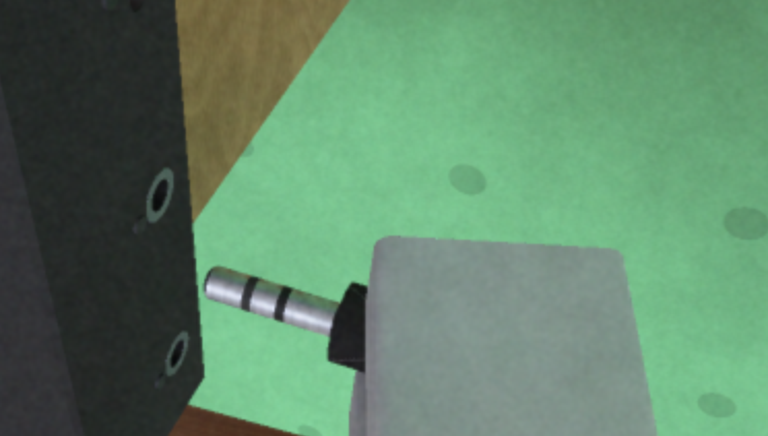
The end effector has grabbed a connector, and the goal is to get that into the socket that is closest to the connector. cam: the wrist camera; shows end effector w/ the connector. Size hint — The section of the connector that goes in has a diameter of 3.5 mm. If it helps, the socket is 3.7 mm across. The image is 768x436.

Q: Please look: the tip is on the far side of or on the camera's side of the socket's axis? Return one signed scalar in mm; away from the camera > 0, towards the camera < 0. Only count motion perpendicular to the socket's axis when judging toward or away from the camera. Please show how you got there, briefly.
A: Tip at (207, 280), socket at (159, 195)
Gap along the axis ≈ 9.9 mm
Pushed straight in, it lands at (121, 249)
Its miss has a component of 18.8 px towards the camera
Scale that way ≈ 3.82 px/mm
Offset = 18.8 / 3.82 = 4.9 mm
Answer: -4.9

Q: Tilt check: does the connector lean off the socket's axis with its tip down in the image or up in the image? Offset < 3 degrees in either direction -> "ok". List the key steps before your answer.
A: Tip at (207, 280)
10 mm back along its center line: (302, 309)
If it were straight, that would be at (299, 313)
The difference has a component of 4.5 px up in the image
At about 10.27 px/mm, that's 4.5 / 10.27 = 0.4 mm
Its back end leans asin(0.4 / 10) = 2° that way, so its tip points down in the image
Answer: ok

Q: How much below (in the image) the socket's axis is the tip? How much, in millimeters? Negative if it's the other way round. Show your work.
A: Tip at (207, 280), socket at (159, 195)
Gap along the axis ≈ 9.9 mm
Pushed straight in, it lands at (121, 249)
Its miss has a component of 63.5 px down in the image
Scale that way ≈ 9.65 px/mm
Offset = 63.5 / 9.65 = 6.6 mm
Answer: +6.6
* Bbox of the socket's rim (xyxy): [151, 178, 168, 212]
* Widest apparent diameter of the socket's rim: 35 px
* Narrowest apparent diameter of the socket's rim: 14 px
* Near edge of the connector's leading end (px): (204, 279)
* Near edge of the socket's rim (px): (153, 192)
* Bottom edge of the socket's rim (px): (154, 212)
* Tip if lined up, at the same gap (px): (244, 224)
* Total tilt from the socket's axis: 4 degrees
